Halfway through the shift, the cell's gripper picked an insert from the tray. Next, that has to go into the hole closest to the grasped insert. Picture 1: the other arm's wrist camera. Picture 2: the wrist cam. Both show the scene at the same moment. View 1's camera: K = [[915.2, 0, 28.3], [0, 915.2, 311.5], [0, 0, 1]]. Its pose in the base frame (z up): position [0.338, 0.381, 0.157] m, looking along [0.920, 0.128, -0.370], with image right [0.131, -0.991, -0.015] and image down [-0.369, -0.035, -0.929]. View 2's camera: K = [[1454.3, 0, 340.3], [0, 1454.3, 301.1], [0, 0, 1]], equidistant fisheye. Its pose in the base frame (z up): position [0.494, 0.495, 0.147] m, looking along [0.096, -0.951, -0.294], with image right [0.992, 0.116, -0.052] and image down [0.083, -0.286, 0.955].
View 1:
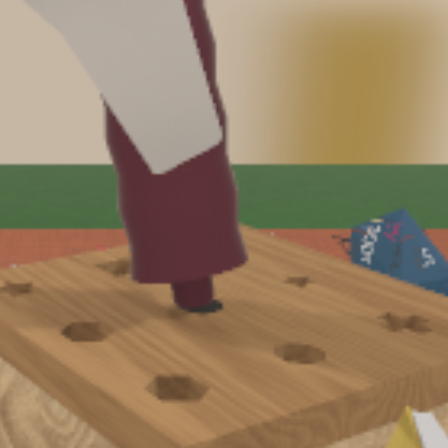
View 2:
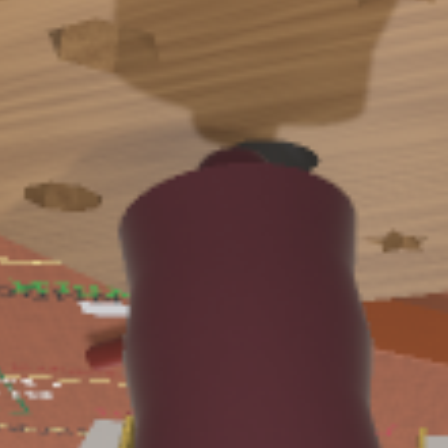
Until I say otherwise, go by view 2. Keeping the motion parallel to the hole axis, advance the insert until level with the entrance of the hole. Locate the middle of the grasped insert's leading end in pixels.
(234, 150)
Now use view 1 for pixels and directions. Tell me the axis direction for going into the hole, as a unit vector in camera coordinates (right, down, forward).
[0.02, 0.93, 0.37]
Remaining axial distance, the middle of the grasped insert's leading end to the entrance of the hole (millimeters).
1.7 mm
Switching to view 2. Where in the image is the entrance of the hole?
(272, 158)
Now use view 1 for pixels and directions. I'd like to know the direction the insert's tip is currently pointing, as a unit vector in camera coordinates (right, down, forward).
[0.20, 0.96, 0.21]
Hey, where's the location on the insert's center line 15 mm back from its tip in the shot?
(181, 223)
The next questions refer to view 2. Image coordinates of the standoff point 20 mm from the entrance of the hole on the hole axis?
(257, 367)
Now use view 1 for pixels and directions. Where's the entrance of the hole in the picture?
(199, 305)
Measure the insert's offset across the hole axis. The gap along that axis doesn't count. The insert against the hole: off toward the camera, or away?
toward the camera
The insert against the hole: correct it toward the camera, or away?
away
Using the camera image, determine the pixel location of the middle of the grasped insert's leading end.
(195, 303)
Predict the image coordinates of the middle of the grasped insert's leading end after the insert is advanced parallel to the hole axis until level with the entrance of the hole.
(194, 311)
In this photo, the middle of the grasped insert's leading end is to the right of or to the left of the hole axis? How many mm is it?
0.9 mm left
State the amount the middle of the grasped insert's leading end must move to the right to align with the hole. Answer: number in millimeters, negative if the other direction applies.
+0.9
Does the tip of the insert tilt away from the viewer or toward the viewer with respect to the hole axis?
Toward
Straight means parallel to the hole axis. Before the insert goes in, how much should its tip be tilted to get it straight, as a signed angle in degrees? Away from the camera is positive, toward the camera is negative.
+7°
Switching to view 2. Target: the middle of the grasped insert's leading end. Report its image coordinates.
(233, 167)
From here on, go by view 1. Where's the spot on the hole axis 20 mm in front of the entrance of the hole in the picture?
(205, 200)
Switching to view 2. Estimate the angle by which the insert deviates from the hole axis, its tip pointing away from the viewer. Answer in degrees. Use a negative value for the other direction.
+12
